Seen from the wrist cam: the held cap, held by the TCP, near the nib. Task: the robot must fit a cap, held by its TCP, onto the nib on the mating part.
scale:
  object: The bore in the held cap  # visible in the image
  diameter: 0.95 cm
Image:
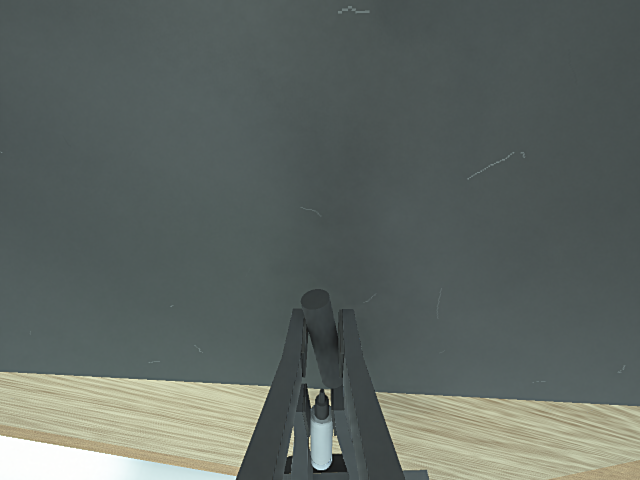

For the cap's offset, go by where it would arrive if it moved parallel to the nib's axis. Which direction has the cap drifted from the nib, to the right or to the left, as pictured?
It has drifted to the right.
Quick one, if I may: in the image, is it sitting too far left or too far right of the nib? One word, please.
right
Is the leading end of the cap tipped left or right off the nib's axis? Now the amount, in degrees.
10° right
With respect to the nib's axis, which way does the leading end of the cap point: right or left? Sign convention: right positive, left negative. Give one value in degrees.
+10
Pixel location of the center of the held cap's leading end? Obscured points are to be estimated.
(333, 377)
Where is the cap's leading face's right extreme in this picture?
(346, 376)
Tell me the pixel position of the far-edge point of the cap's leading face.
(333, 366)
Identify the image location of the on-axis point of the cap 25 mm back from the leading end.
(325, 344)
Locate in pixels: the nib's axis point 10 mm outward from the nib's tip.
(322, 378)
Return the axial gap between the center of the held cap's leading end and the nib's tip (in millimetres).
11
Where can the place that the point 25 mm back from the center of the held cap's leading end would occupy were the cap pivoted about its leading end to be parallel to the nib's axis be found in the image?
(335, 343)
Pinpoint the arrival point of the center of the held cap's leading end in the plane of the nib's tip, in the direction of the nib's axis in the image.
(333, 390)
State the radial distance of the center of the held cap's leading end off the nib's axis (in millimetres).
6
